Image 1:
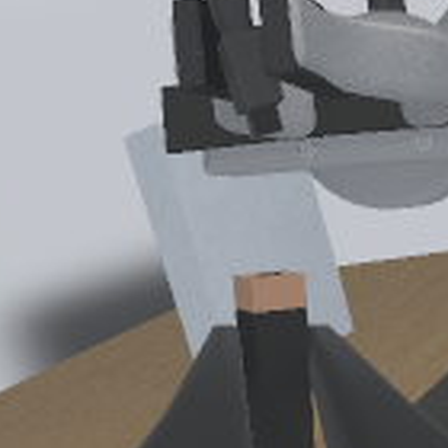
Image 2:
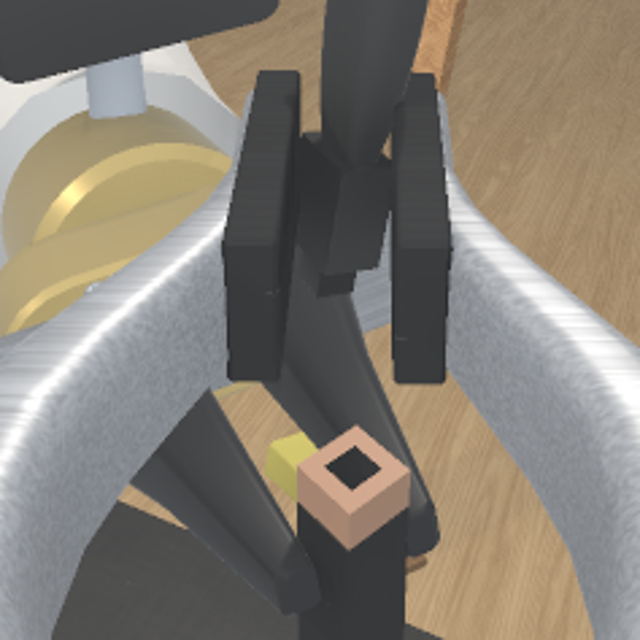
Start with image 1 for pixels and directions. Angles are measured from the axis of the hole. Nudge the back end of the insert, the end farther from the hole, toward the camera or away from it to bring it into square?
Away from it
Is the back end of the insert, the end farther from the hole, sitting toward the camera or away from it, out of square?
Toward the camera
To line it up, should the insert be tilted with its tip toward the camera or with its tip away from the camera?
Tilt it 3° with its tip toward the camera.
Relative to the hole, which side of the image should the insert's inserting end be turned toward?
Left
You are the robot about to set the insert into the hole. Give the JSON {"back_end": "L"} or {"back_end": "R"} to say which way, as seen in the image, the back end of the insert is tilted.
{"back_end": "L"}
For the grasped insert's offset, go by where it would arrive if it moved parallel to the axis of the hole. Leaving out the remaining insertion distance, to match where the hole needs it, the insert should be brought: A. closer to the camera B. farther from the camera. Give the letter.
B
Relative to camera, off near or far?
Near
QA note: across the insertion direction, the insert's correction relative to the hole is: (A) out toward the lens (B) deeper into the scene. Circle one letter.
B
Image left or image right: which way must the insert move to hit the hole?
Image left
